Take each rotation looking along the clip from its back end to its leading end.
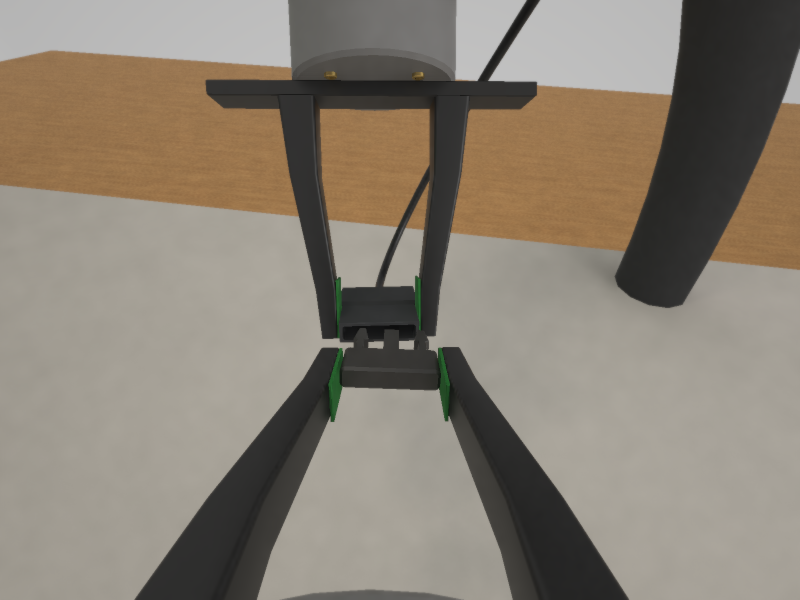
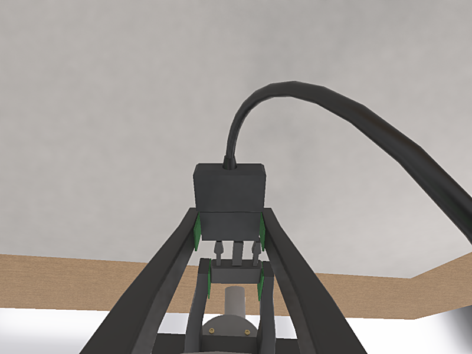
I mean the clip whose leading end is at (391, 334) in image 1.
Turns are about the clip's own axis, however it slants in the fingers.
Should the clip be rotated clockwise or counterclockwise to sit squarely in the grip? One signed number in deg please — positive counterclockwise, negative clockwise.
3

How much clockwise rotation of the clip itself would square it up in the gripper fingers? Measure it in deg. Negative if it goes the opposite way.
-3
